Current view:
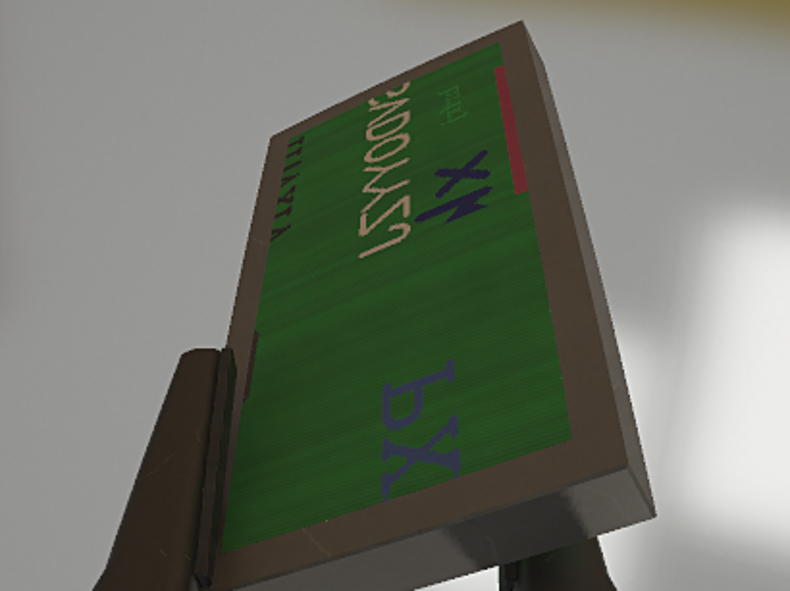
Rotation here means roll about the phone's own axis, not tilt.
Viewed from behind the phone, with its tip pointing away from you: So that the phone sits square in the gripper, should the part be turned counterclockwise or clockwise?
clockwise
